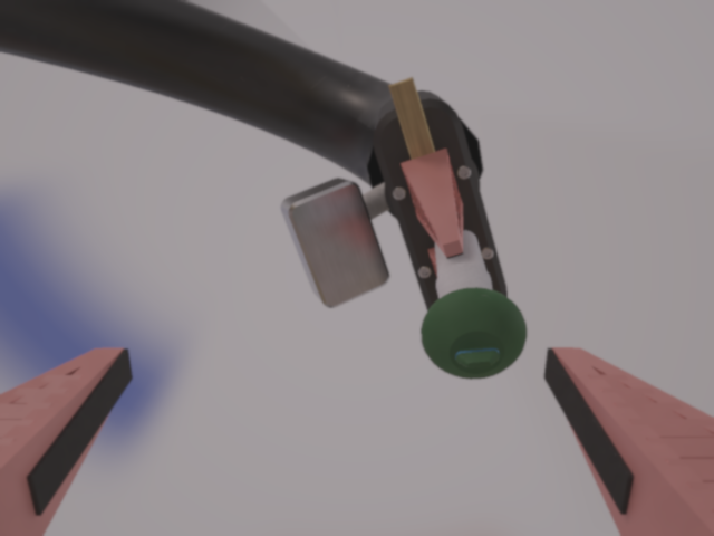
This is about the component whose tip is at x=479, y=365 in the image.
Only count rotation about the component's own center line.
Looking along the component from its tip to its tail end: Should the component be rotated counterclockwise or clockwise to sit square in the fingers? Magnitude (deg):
10 degrees counterclockwise
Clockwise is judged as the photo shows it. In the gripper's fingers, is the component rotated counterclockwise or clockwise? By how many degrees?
10 degrees clockwise
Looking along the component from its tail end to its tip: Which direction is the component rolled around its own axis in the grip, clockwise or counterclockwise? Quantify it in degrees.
10 degrees counterclockwise
